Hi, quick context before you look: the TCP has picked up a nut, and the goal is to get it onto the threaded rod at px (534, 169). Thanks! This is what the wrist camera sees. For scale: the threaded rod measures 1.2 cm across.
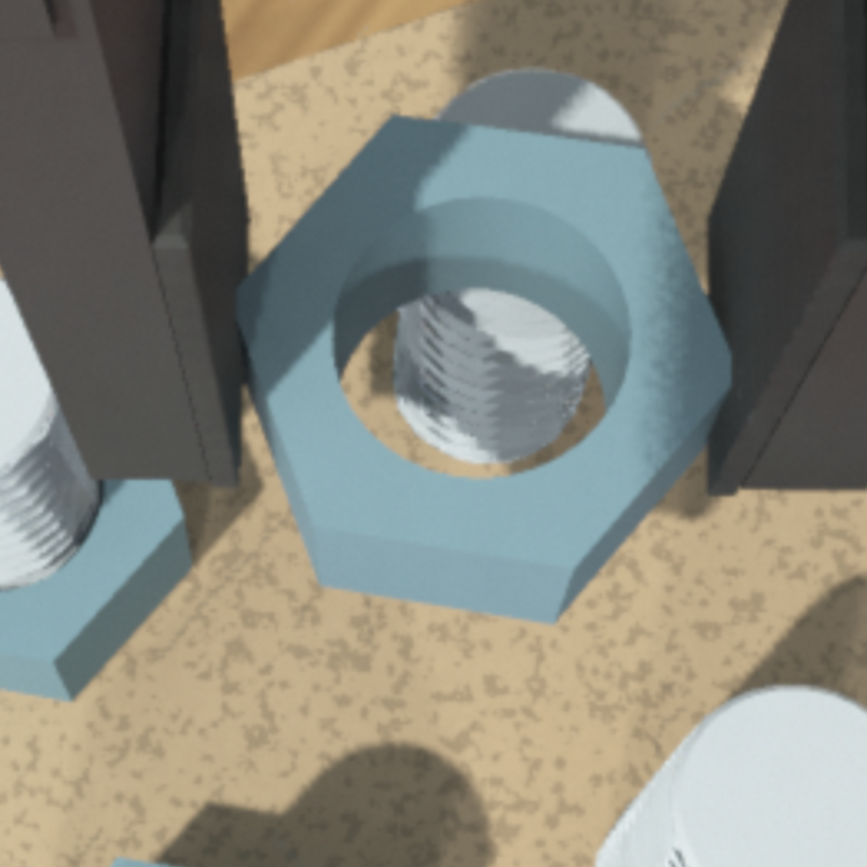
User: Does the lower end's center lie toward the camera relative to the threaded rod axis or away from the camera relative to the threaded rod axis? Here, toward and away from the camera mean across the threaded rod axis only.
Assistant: Toward

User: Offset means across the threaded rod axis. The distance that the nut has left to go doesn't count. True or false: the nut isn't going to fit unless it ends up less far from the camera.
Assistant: False

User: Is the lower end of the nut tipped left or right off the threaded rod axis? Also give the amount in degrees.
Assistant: Right, 1.4°
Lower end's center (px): (469,415)
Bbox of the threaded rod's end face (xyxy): [417, 64, 651, 277]
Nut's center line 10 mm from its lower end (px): (480,337)
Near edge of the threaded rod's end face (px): (511,275)

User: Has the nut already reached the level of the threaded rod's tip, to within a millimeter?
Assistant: Yes
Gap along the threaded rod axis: 0.6 mm
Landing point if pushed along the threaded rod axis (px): (469,419)
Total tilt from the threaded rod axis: 2.4°
